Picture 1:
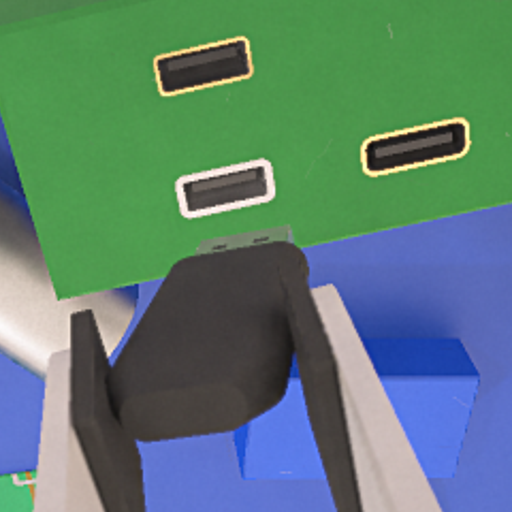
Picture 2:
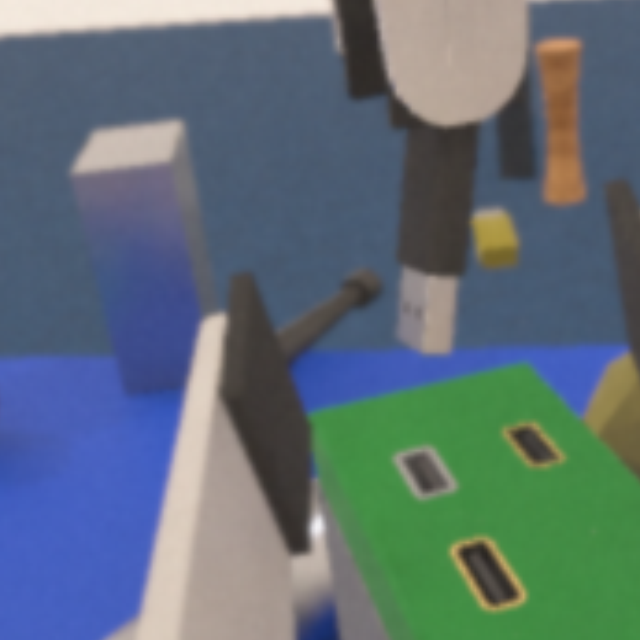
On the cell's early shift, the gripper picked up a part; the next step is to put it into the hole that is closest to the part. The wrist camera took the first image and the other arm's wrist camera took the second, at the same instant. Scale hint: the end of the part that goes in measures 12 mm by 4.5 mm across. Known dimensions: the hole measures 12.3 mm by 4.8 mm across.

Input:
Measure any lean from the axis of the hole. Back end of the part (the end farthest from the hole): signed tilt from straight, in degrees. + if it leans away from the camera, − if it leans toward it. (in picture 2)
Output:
15°
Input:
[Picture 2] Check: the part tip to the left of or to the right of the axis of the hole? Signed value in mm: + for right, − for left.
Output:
1.9
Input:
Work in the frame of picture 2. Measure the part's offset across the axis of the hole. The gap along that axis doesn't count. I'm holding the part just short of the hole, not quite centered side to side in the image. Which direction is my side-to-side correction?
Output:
Leftward.
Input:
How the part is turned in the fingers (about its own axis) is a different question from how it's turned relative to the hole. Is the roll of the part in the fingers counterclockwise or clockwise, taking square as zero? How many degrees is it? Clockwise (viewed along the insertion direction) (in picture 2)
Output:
1° clockwise
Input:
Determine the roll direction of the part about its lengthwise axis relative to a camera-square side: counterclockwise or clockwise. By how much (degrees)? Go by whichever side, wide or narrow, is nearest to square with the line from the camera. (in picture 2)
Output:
21° counterclockwise
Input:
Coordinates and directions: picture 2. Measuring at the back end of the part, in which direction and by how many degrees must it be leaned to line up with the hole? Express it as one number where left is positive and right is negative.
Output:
+11°
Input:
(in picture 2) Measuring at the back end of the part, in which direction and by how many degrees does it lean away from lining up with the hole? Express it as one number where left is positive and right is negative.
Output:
-11°
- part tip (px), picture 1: (248, 248)
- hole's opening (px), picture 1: (225, 189)
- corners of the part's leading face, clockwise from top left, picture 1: (200, 240), (290, 223), (297, 257), (207, 272)
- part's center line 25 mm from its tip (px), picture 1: (224, 310)
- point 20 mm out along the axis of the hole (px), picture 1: (243, 252)
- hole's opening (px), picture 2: (424, 472)
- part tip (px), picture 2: (423, 346)
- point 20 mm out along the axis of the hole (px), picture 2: (412, 363)
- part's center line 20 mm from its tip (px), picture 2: (434, 216)
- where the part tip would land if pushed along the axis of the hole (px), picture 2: (436, 471)
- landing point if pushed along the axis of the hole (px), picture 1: (227, 177)
